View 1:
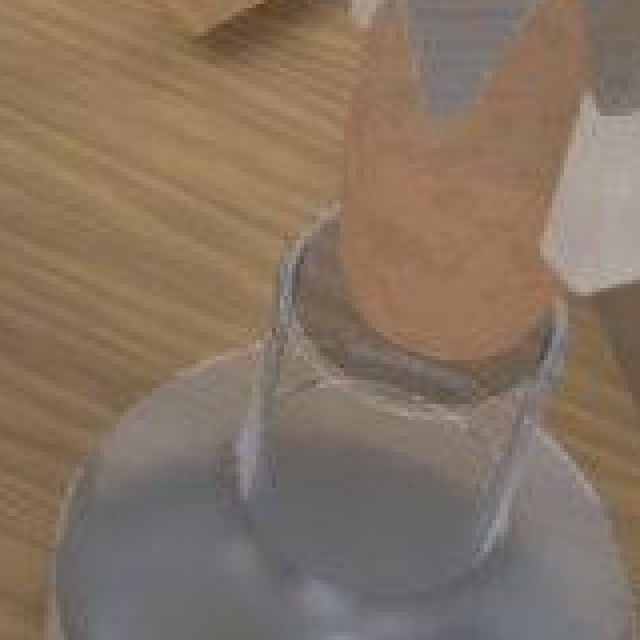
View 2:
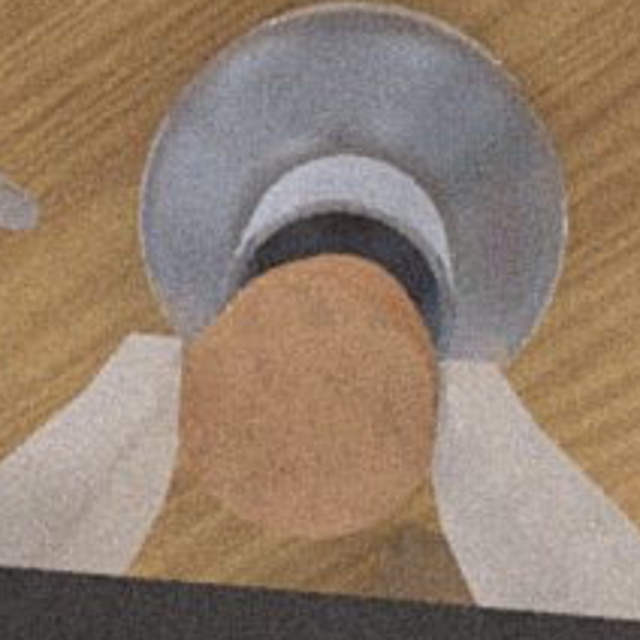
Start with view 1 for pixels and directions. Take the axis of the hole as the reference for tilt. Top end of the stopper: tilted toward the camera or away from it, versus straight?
Toward

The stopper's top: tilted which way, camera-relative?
Toward the camera.

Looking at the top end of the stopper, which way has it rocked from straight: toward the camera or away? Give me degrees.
Toward the camera, 3.2°

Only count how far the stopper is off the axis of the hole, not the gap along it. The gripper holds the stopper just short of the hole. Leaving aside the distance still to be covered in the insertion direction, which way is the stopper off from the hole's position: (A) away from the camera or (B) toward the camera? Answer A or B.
A

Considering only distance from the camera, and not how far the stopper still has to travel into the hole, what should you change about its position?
Move it closer to the camera

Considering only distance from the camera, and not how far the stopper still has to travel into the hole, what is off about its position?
It is too far from the camera

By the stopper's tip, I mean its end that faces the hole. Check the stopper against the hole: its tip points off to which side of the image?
Left

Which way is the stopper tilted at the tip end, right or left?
Left

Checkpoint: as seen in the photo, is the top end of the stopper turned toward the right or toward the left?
right

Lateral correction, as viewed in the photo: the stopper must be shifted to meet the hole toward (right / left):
Left

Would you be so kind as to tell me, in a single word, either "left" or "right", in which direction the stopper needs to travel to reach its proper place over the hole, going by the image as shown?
left

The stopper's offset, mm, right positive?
1 mm
